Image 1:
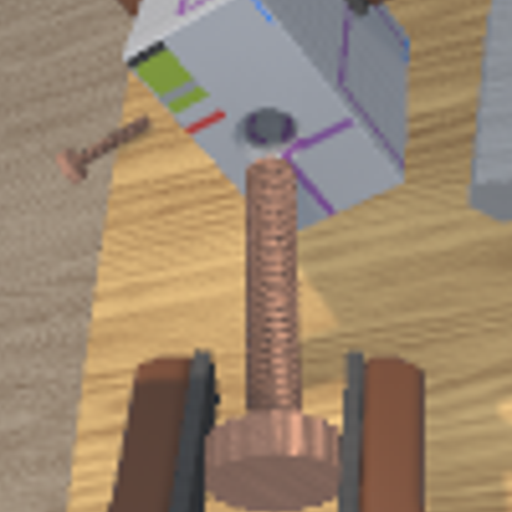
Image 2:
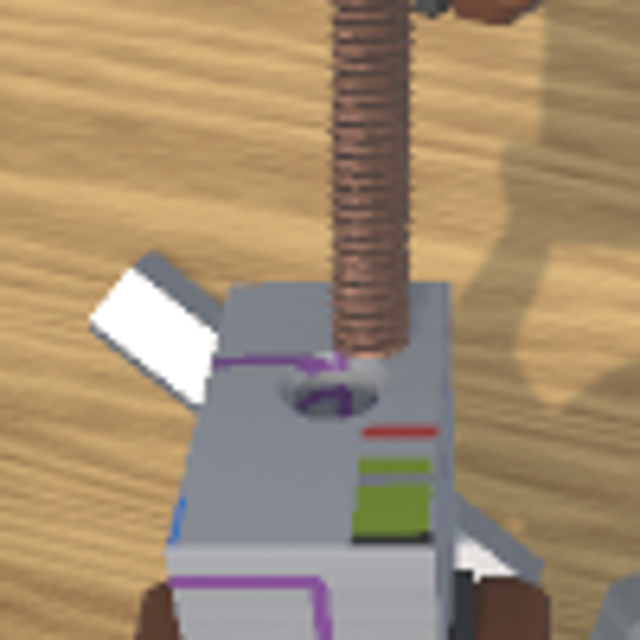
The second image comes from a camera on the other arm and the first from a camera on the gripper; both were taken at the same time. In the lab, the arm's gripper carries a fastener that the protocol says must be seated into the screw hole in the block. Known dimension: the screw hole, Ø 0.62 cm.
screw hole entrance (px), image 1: (269, 136)
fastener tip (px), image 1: (270, 171)
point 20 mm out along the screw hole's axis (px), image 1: (250, 255)
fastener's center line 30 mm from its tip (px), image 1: (273, 398)
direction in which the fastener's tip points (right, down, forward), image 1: [-0.07, -0.86, 0.51]
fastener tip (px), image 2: (370, 345)
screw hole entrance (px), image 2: (334, 384)
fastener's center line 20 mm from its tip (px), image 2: (371, 79)
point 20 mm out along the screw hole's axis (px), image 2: (314, 139)
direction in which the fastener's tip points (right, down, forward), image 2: [-0.04, 0.86, 0.51]
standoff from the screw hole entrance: 0.8 mm
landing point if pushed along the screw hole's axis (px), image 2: (371, 353)
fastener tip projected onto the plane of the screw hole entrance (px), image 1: (271, 167)

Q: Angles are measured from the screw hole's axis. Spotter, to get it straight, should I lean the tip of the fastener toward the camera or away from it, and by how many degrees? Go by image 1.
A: Away from the camera, 11.1°

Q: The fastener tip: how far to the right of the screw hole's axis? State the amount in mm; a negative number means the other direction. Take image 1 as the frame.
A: 0.8

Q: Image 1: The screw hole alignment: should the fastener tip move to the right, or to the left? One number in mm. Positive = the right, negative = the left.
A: -0.8

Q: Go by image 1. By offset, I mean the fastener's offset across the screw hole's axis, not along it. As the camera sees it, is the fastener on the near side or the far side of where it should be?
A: the far side

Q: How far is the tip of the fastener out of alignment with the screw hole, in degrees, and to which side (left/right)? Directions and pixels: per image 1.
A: 7.2 degrees, left

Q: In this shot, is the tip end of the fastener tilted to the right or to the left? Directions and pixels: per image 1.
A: It's tilted to the left.

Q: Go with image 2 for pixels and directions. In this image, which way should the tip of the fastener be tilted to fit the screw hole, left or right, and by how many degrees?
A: Right, 3.6 degrees

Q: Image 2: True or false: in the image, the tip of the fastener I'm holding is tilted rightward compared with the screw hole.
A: False

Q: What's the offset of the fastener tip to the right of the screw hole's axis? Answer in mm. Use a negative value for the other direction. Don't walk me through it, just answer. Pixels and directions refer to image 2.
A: 2.8

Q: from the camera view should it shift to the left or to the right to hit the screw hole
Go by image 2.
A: to the left
